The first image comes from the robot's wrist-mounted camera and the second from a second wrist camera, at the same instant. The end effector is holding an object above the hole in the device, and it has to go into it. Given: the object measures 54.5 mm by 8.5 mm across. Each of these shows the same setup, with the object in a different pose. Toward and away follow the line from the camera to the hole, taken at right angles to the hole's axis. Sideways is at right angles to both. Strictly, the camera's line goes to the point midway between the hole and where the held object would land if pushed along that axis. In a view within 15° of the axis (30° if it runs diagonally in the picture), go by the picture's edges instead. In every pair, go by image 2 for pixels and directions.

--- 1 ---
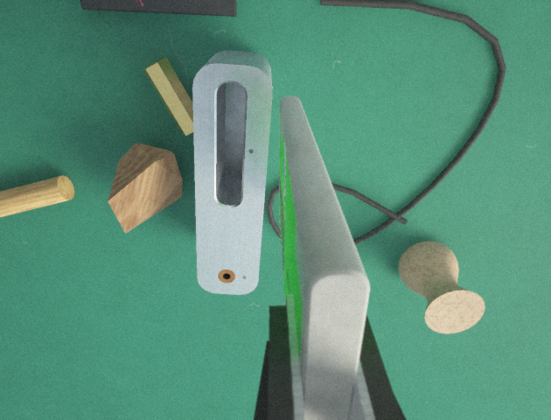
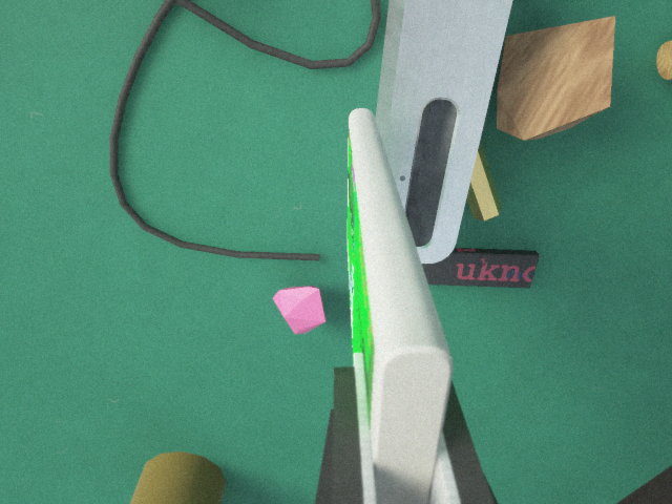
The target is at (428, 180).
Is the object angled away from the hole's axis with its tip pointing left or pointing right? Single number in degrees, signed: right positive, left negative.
0.6

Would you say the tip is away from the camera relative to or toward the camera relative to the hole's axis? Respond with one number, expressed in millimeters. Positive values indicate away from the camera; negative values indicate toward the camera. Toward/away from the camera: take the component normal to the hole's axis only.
-11

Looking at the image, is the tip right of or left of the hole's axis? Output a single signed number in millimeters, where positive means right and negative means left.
-24
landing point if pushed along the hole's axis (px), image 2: (358, 176)

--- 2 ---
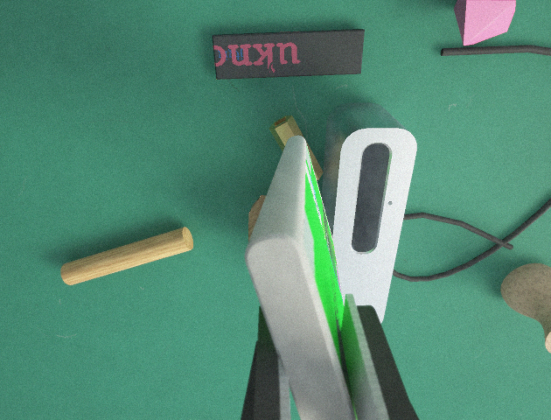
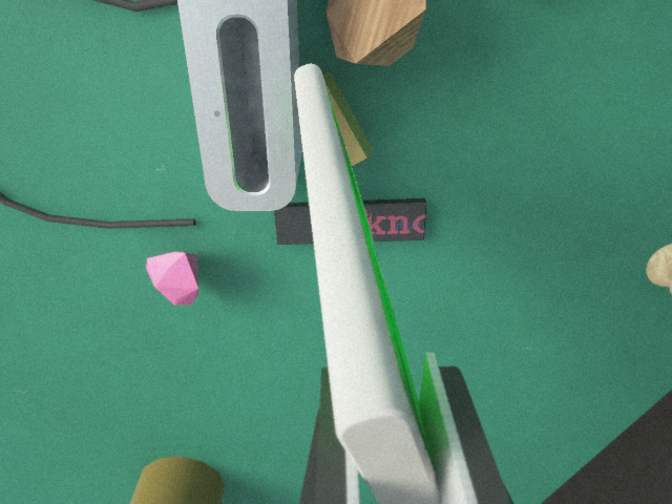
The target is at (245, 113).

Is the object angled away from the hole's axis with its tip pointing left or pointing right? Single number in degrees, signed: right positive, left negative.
-5.8

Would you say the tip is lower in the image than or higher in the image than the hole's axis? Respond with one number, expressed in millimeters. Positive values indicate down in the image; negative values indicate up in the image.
8

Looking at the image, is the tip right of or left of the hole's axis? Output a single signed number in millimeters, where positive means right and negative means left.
29
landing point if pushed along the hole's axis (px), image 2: (331, 137)

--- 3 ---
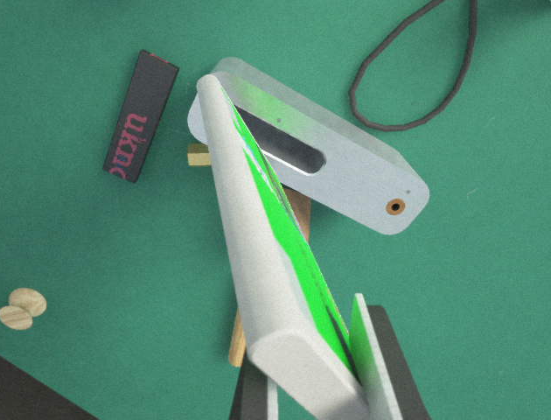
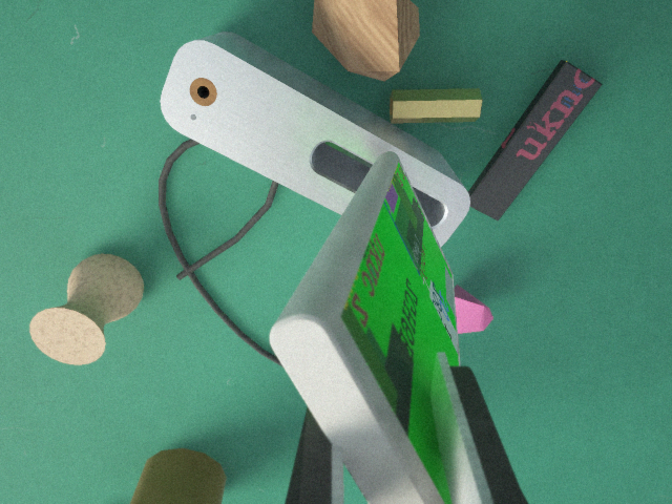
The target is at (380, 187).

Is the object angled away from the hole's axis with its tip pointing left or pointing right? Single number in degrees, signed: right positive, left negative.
8.9

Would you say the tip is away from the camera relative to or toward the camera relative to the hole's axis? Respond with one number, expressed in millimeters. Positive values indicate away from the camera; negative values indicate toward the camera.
11

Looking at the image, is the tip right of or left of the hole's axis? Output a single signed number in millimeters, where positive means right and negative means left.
9
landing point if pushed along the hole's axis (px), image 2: (409, 204)

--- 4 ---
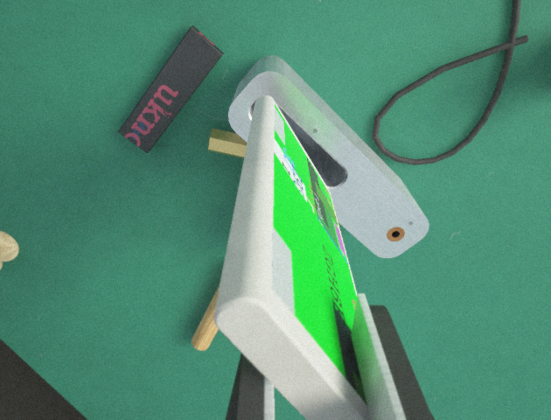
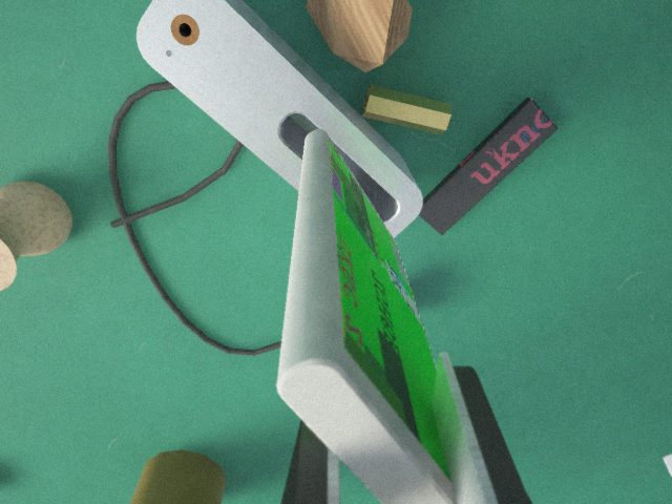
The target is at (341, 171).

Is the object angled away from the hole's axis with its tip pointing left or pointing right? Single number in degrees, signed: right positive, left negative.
-0.2

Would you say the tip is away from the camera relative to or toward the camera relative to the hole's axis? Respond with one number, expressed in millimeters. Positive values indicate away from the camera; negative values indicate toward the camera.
4

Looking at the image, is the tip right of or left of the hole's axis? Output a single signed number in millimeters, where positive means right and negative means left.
3
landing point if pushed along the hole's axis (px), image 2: (350, 179)
